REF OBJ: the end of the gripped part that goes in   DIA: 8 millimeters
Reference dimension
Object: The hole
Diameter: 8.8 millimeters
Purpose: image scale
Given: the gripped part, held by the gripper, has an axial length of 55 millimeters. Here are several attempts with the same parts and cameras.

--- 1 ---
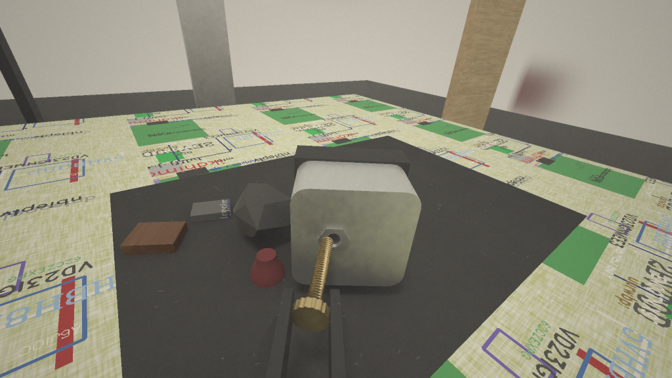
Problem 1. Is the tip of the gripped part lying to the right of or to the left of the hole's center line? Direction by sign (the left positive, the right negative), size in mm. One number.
4.0
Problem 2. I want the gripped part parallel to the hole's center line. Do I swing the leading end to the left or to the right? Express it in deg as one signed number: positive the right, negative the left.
-9
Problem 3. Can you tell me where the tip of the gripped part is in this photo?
x=327, y=241
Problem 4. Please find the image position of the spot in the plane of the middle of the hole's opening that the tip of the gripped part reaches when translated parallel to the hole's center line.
x=327, y=240

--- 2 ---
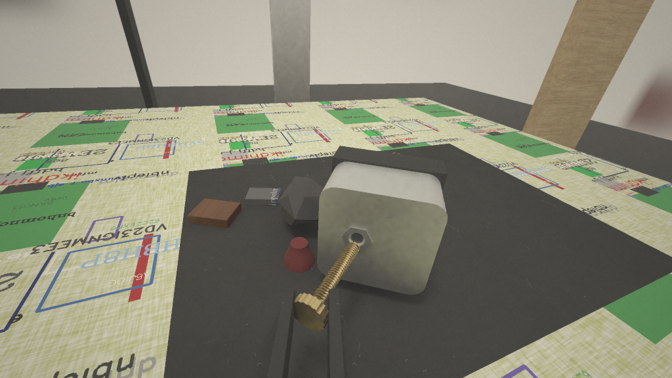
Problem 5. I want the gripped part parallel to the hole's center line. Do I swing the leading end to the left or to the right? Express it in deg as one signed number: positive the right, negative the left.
-14
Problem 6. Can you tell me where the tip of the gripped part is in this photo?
x=354, y=246
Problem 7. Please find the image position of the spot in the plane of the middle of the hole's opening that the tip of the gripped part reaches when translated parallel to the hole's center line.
x=357, y=234

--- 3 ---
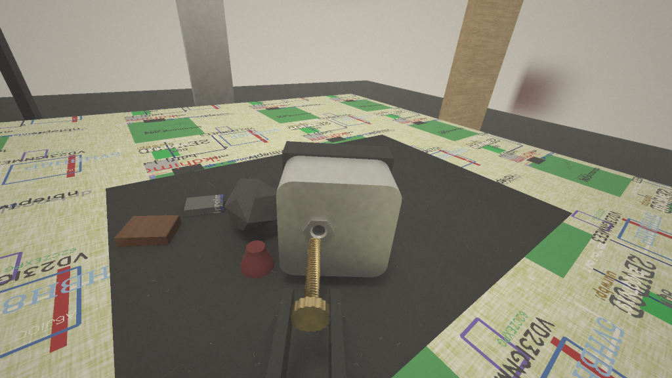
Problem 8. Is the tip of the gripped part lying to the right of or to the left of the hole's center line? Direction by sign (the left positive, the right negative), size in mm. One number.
2.0
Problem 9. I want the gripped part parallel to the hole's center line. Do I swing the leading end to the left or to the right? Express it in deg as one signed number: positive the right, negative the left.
0
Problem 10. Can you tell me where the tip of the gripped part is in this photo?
x=315, y=241
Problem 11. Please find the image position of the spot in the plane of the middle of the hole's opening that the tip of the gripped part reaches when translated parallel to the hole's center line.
x=315, y=232

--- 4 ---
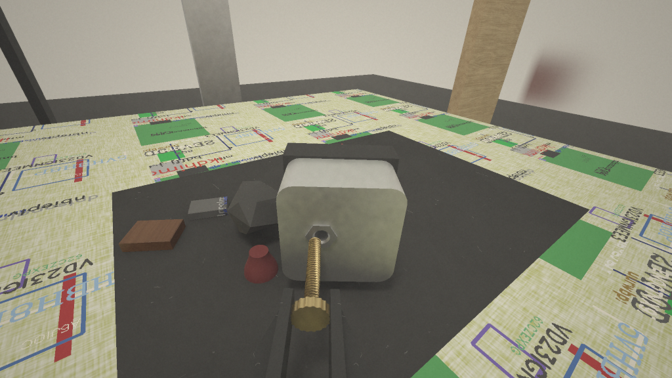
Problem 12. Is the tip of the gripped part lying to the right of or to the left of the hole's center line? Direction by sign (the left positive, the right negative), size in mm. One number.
3.8
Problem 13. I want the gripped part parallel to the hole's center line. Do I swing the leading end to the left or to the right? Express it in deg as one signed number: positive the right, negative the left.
1
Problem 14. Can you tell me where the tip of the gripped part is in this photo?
x=315, y=241
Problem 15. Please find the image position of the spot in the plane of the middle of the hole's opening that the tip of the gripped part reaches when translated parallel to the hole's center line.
x=315, y=238

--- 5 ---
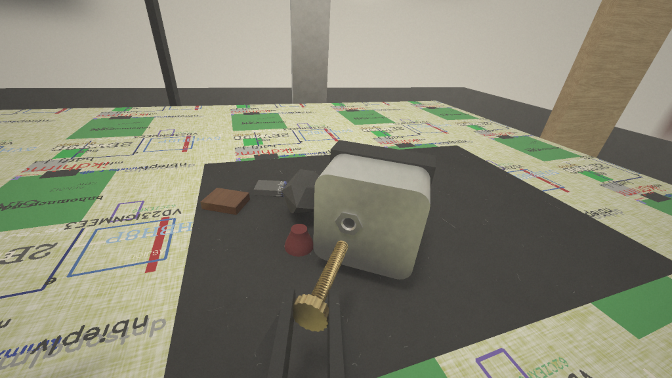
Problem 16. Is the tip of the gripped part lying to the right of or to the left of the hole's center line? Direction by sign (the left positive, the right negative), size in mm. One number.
-1.9
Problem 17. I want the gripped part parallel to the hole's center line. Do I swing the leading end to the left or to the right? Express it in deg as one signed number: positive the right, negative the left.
-1
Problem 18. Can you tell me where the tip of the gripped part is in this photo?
x=342, y=245
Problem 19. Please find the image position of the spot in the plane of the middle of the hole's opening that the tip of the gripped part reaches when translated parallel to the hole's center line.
x=352, y=220

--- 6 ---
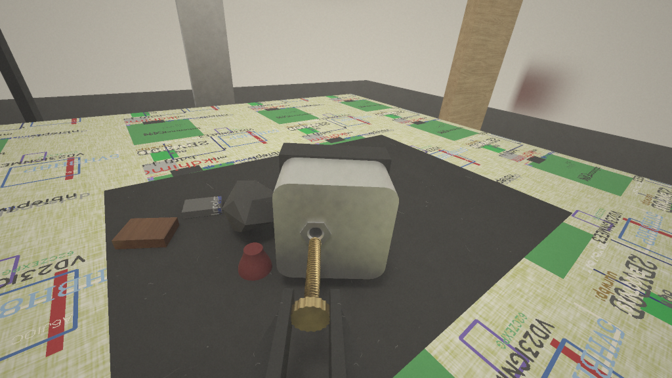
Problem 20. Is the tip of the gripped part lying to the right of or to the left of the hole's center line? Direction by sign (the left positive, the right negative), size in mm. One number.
0.0
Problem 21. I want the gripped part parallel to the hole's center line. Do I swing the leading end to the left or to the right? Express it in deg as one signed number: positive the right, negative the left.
0
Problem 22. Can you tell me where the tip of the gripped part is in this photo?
x=315, y=241
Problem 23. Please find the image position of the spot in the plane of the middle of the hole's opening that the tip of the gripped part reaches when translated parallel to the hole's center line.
x=315, y=233

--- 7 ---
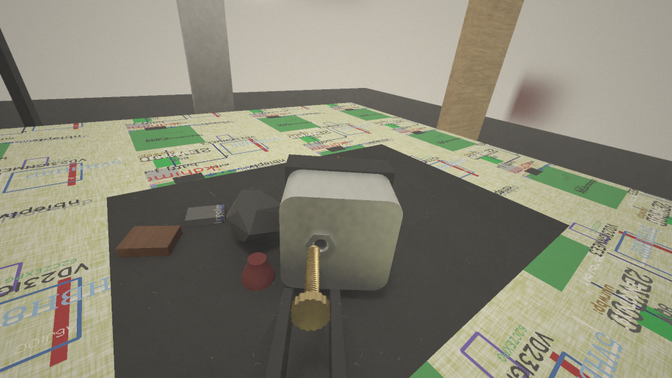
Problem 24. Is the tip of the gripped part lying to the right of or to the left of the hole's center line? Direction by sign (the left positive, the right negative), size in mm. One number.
4.2
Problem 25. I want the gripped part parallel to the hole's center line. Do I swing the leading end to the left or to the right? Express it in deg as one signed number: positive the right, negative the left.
0
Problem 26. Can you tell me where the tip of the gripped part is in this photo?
x=313, y=250
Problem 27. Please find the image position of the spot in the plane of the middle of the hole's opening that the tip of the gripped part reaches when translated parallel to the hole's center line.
x=314, y=243

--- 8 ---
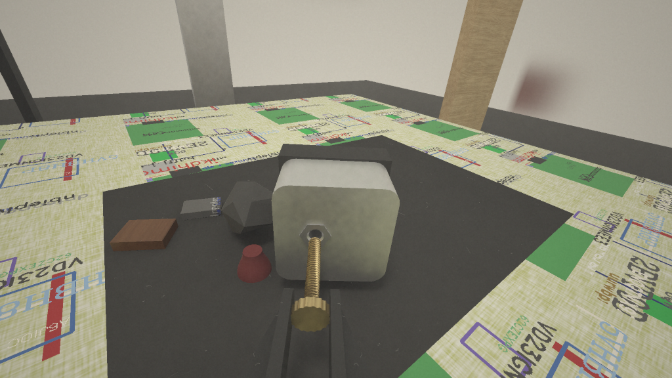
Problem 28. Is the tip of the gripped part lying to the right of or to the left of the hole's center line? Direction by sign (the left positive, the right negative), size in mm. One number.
0.0
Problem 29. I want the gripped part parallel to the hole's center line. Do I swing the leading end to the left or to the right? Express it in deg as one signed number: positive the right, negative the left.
0
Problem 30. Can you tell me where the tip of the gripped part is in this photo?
x=315, y=241
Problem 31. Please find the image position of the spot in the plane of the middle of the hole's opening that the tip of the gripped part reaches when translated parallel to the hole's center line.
x=315, y=236
